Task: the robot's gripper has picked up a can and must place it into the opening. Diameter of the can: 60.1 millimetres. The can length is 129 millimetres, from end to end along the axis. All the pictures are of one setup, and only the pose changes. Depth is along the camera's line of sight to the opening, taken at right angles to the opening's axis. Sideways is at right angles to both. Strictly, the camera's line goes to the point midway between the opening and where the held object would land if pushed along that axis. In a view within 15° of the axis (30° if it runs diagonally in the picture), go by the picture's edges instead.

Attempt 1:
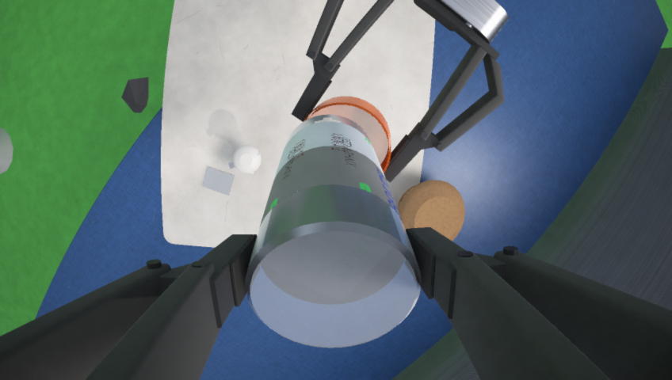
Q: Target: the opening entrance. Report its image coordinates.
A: (342, 150)
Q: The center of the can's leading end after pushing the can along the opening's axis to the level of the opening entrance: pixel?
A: (332, 149)
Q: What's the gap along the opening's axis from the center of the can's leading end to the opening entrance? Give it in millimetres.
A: 16.1 mm

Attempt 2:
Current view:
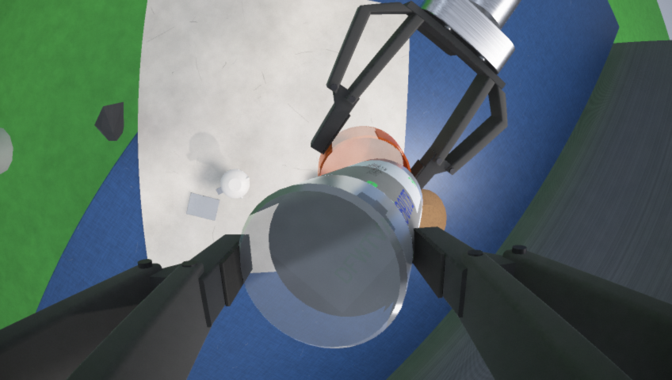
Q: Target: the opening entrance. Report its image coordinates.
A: (365, 180)
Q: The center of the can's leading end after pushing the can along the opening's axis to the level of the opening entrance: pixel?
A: (375, 189)
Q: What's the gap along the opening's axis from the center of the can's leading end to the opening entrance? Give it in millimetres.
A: 19.5 mm

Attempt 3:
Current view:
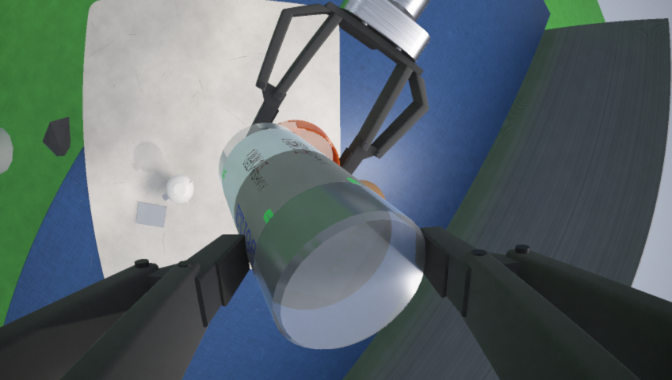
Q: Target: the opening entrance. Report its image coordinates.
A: (297, 170)
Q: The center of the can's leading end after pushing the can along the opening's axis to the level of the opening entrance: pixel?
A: (262, 149)
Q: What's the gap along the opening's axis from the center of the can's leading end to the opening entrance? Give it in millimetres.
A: 35.9 mm

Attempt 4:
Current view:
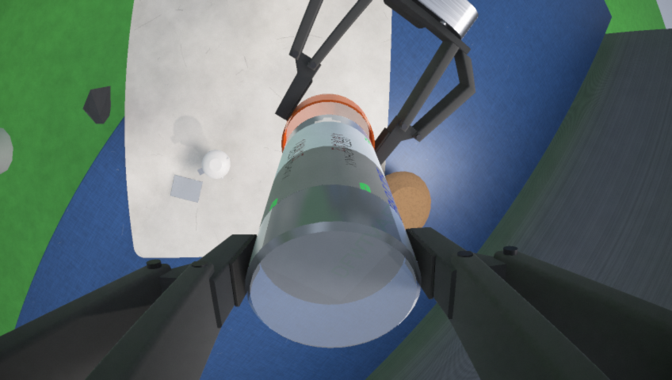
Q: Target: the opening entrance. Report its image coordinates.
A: (328, 145)
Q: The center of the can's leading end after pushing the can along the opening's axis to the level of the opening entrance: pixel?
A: (328, 145)
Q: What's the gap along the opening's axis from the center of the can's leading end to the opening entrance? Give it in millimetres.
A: 22.8 mm
